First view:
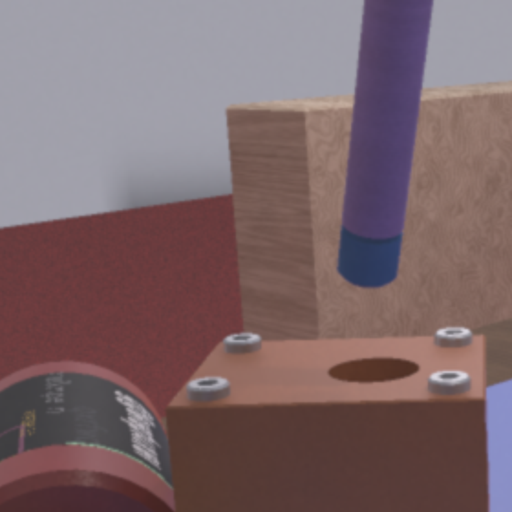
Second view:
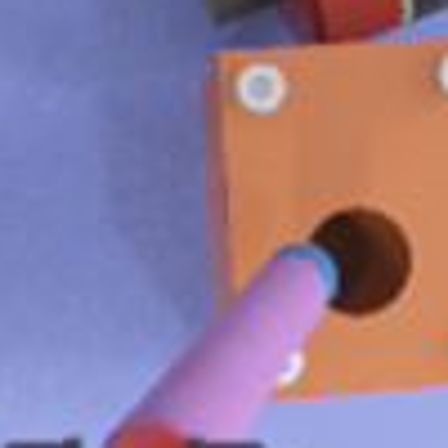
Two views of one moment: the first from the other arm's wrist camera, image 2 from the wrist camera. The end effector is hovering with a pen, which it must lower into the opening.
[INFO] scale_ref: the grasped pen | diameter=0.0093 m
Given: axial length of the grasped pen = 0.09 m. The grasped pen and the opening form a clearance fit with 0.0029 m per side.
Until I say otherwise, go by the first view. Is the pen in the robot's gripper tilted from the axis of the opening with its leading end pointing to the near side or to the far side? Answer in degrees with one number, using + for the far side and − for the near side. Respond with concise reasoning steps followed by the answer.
If it were straight, the pen would be seen about 79° from end-on
It's seen about 61° from end-on
Its tail end leans 79 - 61 = 18° to the near side, so its leading end points to the far side
=> 18

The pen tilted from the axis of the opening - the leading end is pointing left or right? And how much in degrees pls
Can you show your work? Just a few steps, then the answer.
Leading end at (366, 276)
30 mm back along its center line: (388, 89)
If it were straight, that would be at (355, 74)
The difference has a component of 31.2 px right
At about 7.02 px/mm, that's 31.2 / 7.02 = 4.4 mm
Its tail end leans asin(4.4 / 30) = 8° that way, so its leading end points left
=> Left, 8 degrees

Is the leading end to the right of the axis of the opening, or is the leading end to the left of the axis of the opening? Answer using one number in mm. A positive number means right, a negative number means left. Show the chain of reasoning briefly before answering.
Leading end at (366, 276), opening at (373, 369)
Gap along the axis ≈ 17.5 mm
Pushed straight in, it lands at (372, 386)
Its miss has a component of 2.2 px left
Scale that way ≈ 6.27 px/mm
Offset = 2.2 / 6.27 = 0.4 mm
=> -0.4

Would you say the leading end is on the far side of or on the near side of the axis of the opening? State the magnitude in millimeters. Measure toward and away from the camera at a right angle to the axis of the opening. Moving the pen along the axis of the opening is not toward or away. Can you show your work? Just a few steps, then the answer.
Leading end at (366, 276), opening at (373, 369)
Gap along the axis ≈ 17.5 mm
Pushed straight in, it lands at (372, 386)
Its miss has a component of 17.0 px to the near side
Scale that way ≈ 1.72 px/mm
Offset = 17.0 / 1.72 = 9.9 mm
=> Near side, 9.9 mm
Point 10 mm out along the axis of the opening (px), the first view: (370, 310)
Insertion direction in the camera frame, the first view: [0.03, 0.96, 0.26]
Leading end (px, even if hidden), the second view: (300, 276)
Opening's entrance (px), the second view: (358, 262)
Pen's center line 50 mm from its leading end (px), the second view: (206, 399)
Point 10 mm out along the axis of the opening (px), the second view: (369, 264)
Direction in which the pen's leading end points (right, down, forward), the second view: [0.28, -0.09, 0.96]
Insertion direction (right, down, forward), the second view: [0.00, 0.11, 0.99]
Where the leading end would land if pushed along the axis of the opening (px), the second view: (286, 272)

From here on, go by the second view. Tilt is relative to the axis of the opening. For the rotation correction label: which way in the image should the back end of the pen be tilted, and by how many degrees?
Right, 16°

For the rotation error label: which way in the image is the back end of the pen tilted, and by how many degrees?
Left, 16°
